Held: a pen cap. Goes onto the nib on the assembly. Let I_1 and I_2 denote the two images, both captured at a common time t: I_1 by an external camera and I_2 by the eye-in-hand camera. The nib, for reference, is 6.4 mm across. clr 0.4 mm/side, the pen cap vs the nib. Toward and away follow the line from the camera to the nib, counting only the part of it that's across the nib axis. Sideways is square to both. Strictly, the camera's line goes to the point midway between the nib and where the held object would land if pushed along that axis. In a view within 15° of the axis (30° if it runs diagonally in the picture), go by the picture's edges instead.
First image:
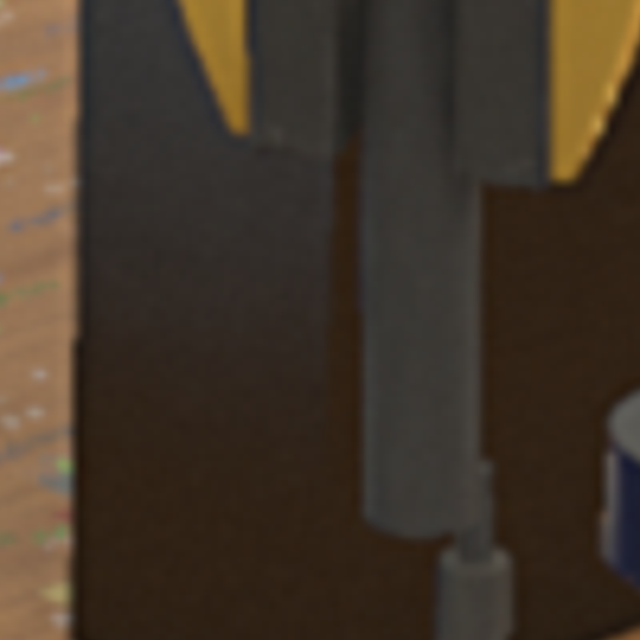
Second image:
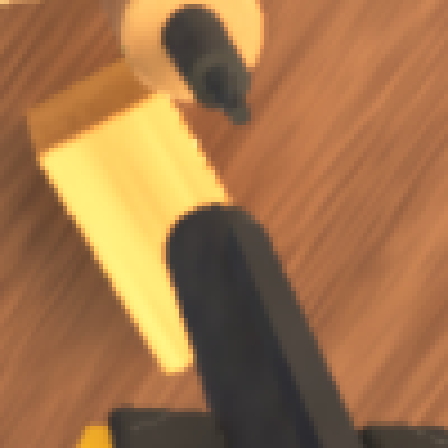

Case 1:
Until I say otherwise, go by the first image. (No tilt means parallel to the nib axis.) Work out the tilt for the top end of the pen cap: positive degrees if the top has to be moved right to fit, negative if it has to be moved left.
+2°
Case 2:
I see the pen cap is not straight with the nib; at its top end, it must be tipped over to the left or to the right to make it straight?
It must be tipped to the right.
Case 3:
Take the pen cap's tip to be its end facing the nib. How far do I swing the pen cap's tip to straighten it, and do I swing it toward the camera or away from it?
3°, away from the camera
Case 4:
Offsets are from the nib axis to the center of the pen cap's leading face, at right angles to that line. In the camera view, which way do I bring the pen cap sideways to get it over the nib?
To the right
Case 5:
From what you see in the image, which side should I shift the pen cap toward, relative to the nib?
The right
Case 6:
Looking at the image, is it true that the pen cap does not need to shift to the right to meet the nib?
No
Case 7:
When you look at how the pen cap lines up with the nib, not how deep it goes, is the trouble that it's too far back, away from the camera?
No
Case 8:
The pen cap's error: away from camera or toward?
Toward the camera.
